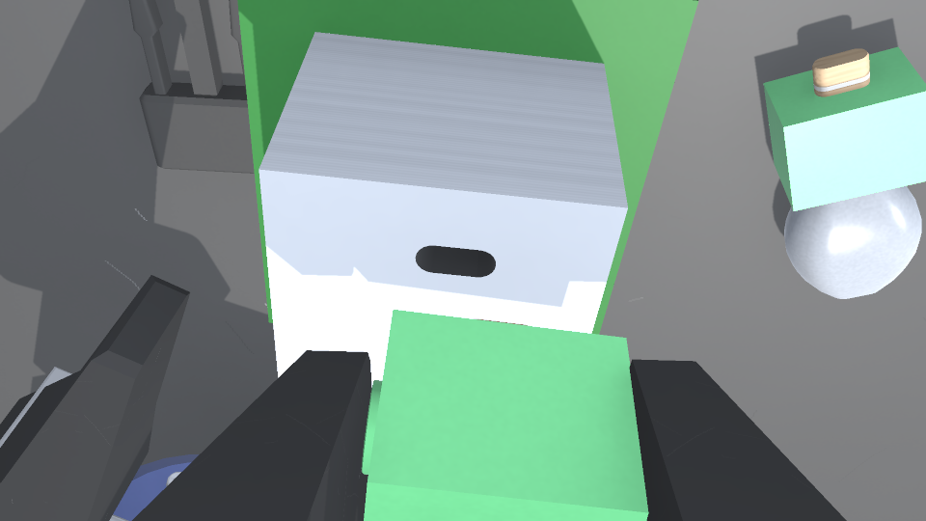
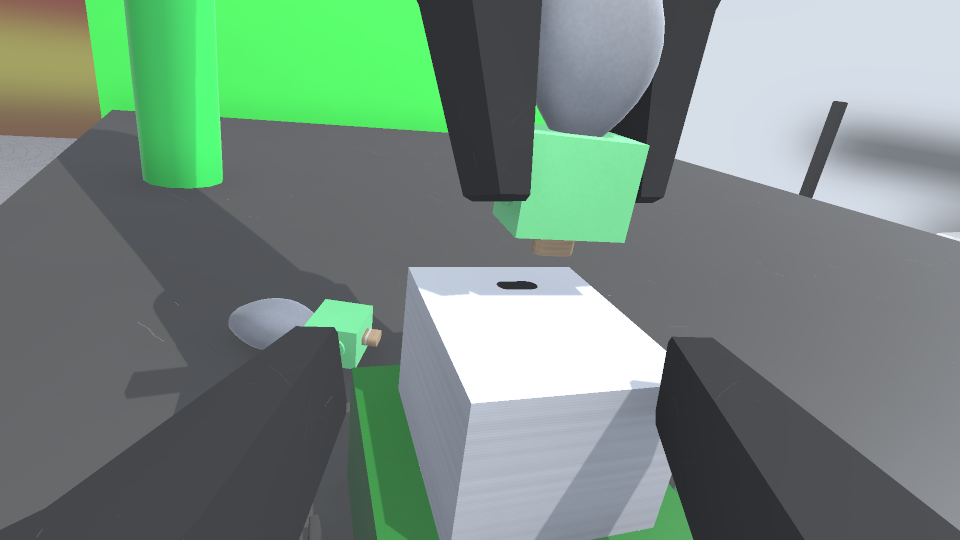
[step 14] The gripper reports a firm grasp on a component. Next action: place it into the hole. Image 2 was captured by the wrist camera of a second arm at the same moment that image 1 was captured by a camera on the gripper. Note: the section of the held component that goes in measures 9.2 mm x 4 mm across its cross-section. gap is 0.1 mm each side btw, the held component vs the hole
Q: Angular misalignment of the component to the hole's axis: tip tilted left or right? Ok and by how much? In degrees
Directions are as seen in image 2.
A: left, 1°

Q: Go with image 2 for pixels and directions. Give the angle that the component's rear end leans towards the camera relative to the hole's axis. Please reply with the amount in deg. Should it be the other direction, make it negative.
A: 0

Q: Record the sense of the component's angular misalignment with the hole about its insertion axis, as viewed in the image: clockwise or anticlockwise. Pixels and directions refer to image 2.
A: clockwise

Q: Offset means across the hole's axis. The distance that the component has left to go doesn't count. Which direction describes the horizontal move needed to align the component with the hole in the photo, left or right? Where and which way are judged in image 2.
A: Left

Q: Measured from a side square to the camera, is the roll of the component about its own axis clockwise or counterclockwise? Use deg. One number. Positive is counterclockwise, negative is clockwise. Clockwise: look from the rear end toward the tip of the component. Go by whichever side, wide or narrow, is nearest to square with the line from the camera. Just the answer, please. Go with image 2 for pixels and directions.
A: 26

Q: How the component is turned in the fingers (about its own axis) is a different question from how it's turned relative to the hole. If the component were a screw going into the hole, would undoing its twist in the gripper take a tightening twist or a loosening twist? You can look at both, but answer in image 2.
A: It would take a loosening twist of 8 degrees.

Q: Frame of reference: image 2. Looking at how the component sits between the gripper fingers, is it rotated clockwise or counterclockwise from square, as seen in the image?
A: Clockwise
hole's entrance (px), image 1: (455, 261)
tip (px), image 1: (498, 333)
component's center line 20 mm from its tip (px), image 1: (496, 491)
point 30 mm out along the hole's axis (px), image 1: (436, 483)
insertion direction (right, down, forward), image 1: [0.05, -0.66, 0.75]
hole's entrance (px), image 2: (517, 285)
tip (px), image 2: (551, 252)
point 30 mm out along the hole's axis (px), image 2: (540, 148)
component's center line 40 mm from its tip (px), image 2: (592, 52)
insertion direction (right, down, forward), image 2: [-0.13, 0.92, 0.37]
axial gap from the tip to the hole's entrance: 0.0086 m
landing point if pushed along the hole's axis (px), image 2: (544, 289)
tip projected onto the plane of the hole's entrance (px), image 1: (500, 280)
